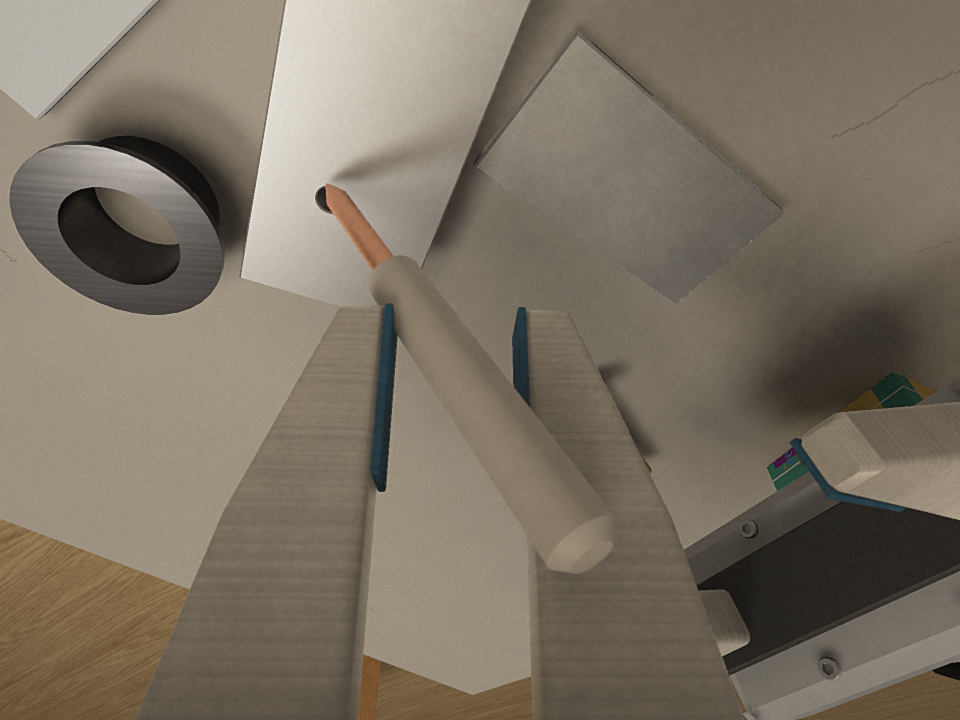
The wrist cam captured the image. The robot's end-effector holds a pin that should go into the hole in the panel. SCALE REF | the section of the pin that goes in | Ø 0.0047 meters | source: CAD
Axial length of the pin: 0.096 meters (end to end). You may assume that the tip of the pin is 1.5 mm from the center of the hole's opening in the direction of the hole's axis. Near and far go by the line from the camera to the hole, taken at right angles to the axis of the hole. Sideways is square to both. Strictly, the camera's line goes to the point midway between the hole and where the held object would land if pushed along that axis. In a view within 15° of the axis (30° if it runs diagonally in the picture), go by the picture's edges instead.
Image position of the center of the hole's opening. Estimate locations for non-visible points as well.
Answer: (331, 200)
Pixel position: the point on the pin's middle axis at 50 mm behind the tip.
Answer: (425, 322)
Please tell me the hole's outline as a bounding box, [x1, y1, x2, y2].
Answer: [316, 186, 345, 212]
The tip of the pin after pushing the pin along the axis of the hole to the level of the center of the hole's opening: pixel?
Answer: (328, 181)
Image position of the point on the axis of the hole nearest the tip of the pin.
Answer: (330, 203)
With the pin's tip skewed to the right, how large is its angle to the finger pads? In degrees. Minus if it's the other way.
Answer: -28
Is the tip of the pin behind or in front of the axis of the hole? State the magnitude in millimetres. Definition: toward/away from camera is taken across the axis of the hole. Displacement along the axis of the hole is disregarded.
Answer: in front, 4.0 mm
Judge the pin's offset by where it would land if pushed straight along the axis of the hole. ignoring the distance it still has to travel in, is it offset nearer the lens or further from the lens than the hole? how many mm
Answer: nearer the lens, 4.0 mm
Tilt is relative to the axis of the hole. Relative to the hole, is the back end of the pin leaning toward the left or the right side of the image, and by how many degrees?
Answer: Toward the right side, 25 degrees
